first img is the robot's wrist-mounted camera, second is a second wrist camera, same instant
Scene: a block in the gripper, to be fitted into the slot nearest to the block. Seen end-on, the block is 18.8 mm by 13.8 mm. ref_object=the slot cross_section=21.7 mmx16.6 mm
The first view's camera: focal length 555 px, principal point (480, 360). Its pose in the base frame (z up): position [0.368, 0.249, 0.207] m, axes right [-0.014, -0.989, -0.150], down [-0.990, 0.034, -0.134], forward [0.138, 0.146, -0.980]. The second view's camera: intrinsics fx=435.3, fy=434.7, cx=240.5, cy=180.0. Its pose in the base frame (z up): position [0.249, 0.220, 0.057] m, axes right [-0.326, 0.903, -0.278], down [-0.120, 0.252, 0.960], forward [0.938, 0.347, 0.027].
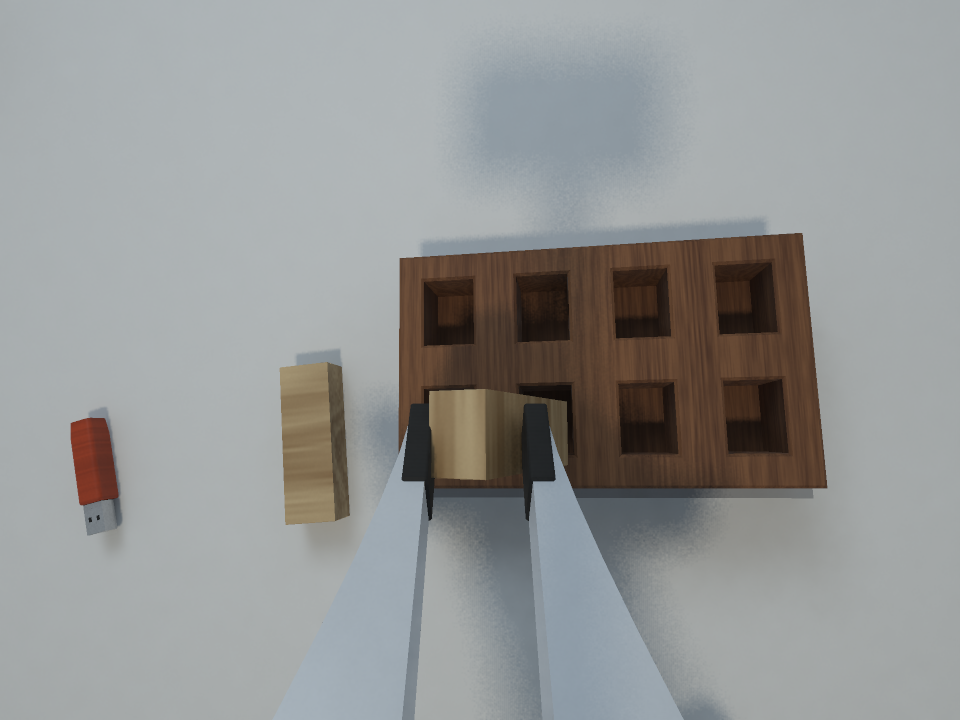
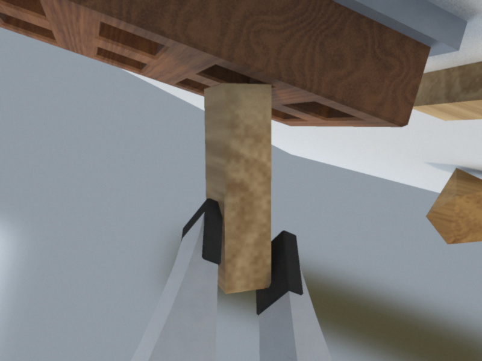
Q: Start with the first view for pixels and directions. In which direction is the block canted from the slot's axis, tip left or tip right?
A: Right

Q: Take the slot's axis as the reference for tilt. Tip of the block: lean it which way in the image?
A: Left

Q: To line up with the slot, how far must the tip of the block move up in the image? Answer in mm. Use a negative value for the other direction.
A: 4.0

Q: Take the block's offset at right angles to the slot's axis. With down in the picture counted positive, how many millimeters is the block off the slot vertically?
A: 4.0 mm
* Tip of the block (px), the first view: (545, 433)
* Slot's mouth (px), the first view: (545, 420)
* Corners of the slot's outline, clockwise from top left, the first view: (518, 386), (571, 384), (574, 455), (520, 455)
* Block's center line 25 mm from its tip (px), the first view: (514, 433)
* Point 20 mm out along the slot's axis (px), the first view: (543, 418)
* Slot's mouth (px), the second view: (233, 80)
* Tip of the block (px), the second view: (236, 86)
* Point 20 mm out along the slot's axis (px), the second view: (214, 145)
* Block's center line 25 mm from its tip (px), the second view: (236, 173)
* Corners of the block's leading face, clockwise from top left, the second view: (204, 88), (222, 82), (271, 84), (246, 89)
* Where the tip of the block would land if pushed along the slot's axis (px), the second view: (238, 78)
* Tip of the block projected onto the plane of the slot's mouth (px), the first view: (546, 433)

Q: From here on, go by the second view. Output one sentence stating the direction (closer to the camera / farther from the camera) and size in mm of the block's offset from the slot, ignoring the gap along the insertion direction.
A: The block is 3.8 mm closer to the camera.

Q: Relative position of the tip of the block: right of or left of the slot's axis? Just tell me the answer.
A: Right

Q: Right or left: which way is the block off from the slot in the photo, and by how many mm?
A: Right, 1.2 mm
